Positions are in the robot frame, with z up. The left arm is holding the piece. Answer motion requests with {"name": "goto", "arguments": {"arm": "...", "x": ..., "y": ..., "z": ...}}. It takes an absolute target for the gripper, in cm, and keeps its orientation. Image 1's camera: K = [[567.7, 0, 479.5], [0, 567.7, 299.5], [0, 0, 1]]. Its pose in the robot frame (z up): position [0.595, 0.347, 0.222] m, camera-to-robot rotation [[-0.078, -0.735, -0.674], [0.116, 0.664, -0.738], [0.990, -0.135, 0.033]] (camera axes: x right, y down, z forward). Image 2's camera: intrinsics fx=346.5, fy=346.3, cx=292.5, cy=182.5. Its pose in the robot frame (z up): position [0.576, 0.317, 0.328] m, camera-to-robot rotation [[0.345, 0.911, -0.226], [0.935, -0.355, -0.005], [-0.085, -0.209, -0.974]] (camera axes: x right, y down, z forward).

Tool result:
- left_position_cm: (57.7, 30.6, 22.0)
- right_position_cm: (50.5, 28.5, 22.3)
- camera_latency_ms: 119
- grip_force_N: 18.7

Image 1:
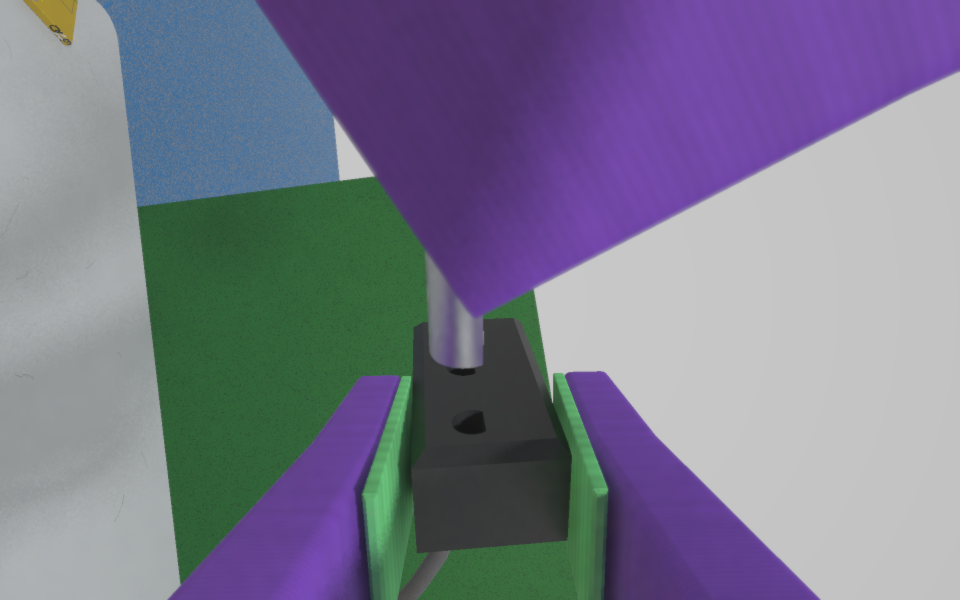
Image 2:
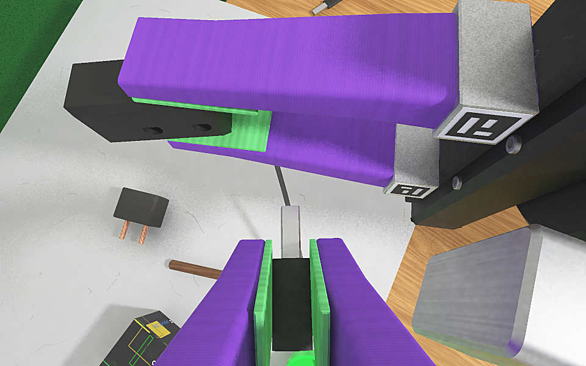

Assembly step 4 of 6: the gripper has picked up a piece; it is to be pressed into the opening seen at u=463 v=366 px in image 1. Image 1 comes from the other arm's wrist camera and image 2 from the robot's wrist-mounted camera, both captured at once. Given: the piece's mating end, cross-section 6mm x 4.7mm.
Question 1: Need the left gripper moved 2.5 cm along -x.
{"name": "goto", "arguments": {"arm": "left", "x": 55.2, "y": 30.6, "z": 22.0}}
